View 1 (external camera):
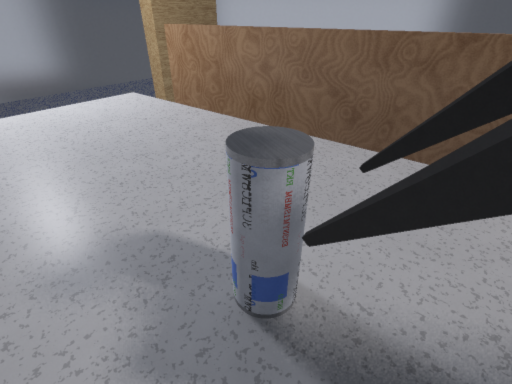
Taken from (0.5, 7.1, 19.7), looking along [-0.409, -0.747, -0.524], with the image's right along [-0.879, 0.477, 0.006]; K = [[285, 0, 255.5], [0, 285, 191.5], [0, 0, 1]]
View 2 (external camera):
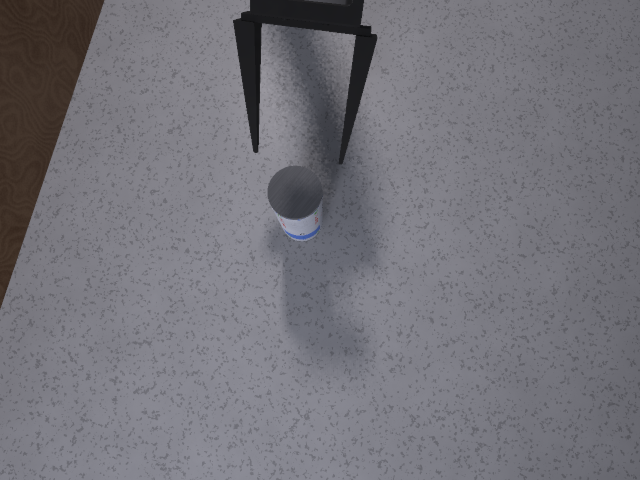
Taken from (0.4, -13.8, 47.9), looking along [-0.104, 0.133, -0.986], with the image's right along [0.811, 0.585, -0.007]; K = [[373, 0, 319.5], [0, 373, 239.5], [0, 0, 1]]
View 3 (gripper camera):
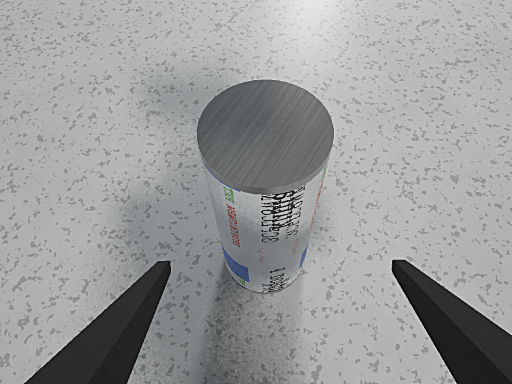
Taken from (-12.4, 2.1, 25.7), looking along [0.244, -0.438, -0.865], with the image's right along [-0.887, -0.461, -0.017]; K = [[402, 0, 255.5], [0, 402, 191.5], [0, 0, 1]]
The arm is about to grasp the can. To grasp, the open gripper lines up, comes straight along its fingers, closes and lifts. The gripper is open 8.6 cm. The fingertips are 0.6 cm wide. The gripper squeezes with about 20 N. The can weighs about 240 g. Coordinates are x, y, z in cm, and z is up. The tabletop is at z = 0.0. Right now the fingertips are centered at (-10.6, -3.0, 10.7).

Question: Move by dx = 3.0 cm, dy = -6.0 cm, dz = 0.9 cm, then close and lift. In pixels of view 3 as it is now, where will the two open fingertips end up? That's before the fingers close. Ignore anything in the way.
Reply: (185, 117) and (374, 115)

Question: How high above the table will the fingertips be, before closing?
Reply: 11.5 cm

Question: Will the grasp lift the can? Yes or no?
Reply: Yes
